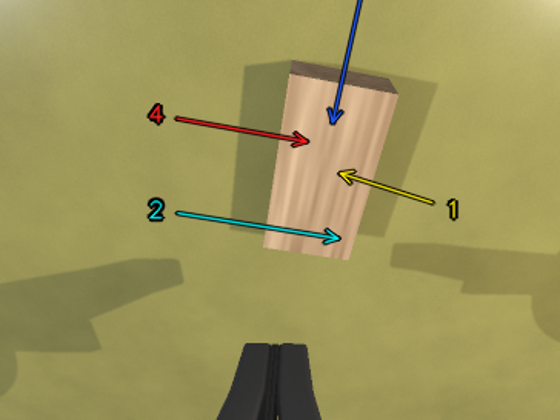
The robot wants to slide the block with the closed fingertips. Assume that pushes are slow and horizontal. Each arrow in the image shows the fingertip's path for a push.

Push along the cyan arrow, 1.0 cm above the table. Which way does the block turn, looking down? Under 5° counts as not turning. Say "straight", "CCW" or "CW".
CCW
